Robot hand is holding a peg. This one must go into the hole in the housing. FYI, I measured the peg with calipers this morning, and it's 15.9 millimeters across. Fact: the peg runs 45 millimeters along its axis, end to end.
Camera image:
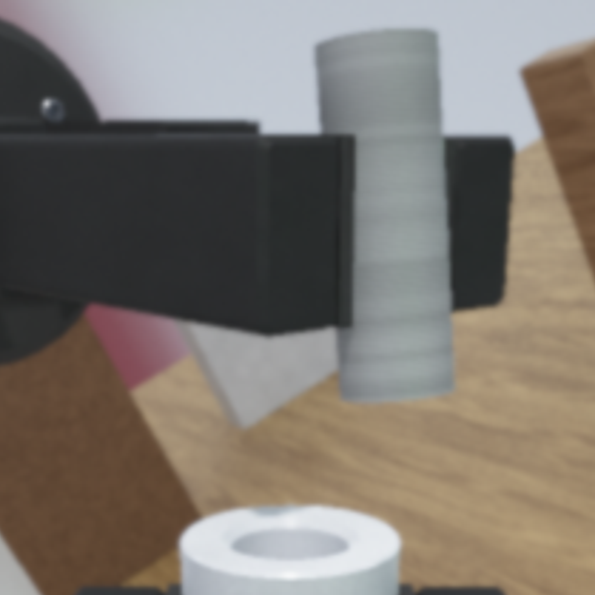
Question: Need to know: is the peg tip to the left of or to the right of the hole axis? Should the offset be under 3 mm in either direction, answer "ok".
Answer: Right
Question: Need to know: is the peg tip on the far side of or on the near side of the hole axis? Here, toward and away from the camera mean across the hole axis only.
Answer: Far side
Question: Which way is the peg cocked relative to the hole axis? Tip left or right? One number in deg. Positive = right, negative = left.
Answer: +5
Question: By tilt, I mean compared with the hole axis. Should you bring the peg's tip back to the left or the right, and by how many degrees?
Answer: The left, 5°
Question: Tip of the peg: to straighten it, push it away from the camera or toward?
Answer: Away
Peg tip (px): (397, 394)
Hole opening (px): (290, 537)
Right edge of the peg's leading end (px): (454, 389)
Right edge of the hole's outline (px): (350, 538)
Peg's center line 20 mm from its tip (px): (388, 243)
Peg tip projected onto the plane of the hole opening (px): (393, 516)
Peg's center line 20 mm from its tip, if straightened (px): (402, 243)
